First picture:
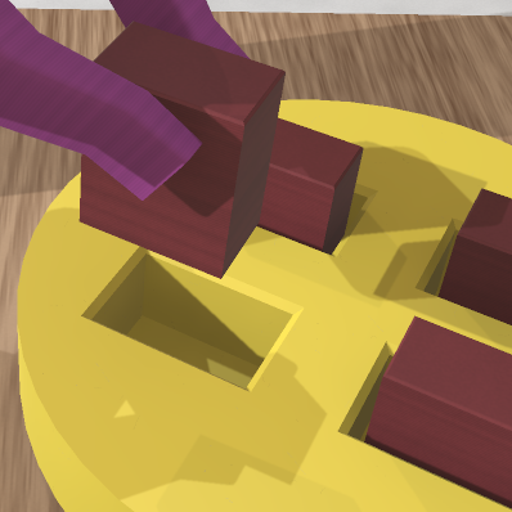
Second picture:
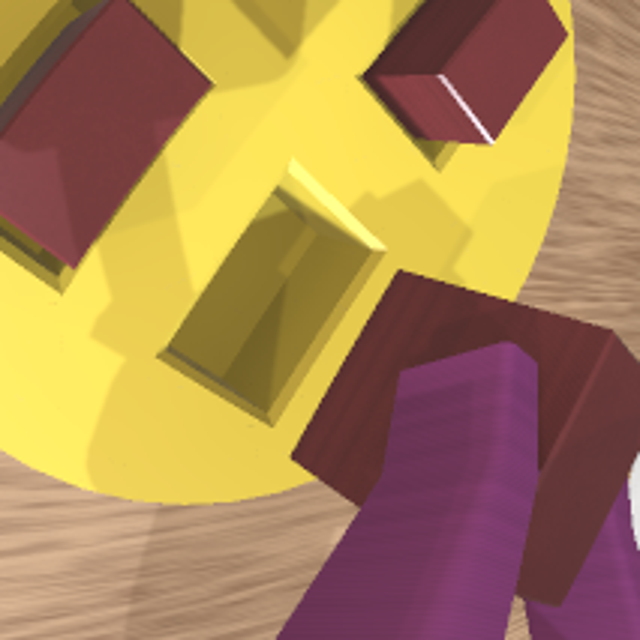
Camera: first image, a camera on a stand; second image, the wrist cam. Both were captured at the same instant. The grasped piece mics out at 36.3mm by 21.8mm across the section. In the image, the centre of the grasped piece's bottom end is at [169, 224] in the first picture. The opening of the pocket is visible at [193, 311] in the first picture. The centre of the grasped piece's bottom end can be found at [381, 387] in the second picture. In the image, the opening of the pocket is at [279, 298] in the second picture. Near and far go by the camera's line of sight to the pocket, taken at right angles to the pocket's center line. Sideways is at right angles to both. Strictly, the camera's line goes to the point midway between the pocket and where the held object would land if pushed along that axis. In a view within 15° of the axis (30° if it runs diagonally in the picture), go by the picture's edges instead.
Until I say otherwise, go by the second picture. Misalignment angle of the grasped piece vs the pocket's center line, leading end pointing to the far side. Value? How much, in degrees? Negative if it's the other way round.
-1
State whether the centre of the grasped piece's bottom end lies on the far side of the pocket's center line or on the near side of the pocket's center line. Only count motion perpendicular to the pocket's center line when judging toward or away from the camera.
far side
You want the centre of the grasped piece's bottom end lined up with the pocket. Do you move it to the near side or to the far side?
near side
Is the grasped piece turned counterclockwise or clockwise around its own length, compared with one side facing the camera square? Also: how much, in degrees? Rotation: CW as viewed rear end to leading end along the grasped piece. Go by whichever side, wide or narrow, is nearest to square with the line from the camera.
clockwise, 5 degrees
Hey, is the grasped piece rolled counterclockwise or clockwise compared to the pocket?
counterclockwise
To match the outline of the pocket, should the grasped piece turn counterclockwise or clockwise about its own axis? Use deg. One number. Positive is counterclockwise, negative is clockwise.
-2
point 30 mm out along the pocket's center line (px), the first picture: [202, 224]
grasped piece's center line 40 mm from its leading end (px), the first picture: [183, 85]
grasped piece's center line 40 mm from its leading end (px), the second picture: [562, 471]
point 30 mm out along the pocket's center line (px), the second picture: [361, 337]
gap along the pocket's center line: 33.1 mm
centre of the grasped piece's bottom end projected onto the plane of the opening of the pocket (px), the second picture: [288, 337]
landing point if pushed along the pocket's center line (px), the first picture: [161, 321]
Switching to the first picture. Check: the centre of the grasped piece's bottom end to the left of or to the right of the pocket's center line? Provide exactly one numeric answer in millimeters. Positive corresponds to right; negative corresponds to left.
-7.9
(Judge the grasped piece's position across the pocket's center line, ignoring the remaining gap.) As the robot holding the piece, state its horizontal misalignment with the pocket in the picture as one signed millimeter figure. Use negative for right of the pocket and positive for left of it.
+7.9 mm
